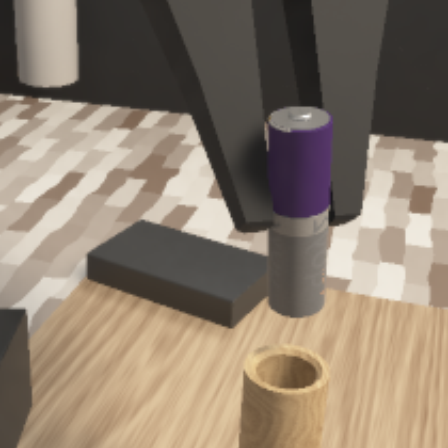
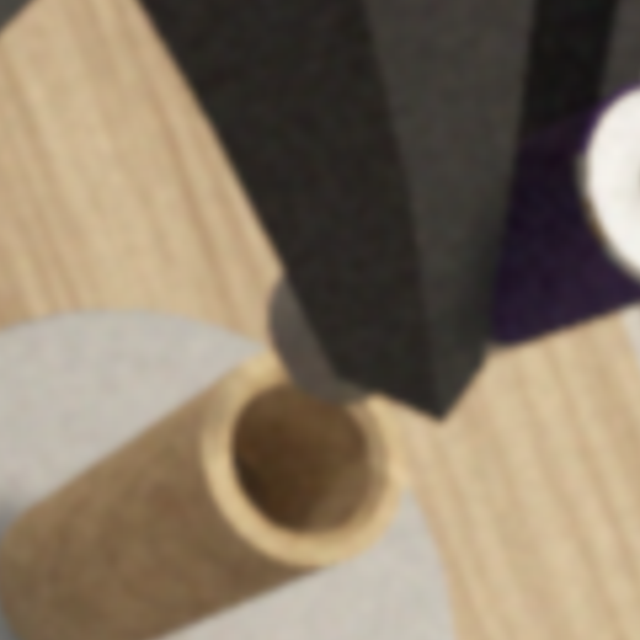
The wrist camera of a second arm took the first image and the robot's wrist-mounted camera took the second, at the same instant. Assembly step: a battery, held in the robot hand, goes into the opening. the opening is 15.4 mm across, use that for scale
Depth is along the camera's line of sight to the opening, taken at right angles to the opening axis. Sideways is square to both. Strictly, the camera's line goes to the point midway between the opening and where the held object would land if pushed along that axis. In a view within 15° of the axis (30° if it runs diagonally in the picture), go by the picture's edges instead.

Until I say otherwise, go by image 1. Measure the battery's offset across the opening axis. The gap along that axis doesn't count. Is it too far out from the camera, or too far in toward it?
Too far out from the camera, 8.8 mm.
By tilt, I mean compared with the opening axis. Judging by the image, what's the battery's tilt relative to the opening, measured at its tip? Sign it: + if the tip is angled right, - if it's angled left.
4°
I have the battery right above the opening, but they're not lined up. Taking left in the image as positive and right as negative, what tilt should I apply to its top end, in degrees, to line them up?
-4°
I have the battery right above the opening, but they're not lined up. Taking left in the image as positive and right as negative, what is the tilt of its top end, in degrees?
4°
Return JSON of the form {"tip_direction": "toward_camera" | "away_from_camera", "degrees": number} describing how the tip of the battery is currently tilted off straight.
{"tip_direction": "away_from_camera", "degrees": 5}
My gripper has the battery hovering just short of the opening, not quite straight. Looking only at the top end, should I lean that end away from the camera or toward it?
Away from the camera.
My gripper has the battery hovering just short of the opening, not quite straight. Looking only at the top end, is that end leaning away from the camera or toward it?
Toward the camera.
